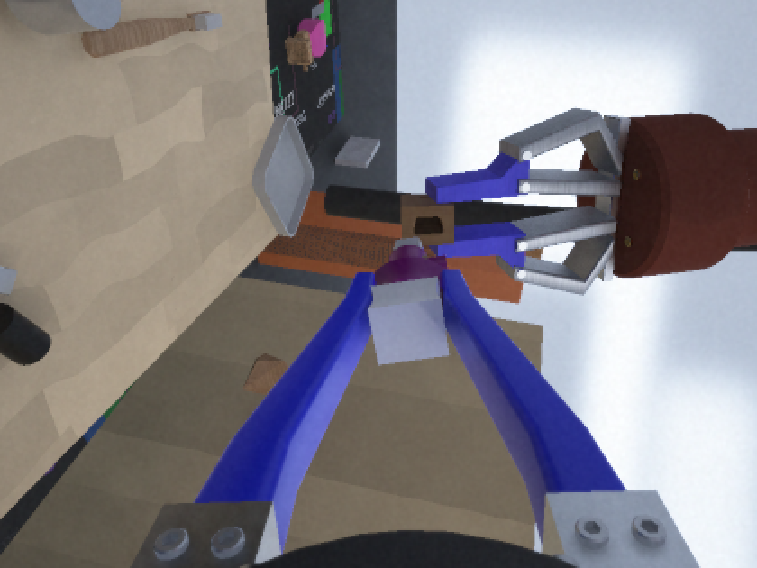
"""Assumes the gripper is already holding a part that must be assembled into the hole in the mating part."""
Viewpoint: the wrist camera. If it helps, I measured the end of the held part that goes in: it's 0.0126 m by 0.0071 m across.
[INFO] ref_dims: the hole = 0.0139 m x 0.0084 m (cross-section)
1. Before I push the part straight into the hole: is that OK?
Not yet. Turn the part 7 degrees clockwise, as seen from its tail end. Shift the part 9.3 mm right and 3.0 mm farther from the camera. Then slide it straight in.
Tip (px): (408, 246)
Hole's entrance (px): (428, 225)
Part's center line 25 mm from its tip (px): (408, 269)
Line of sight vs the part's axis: 20 degrees
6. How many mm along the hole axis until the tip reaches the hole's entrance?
Hard to tell at this size: about 29 to 56 mm. A closer look would settle it.
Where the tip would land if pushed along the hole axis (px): (407, 221)
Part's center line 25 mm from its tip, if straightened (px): (408, 269)
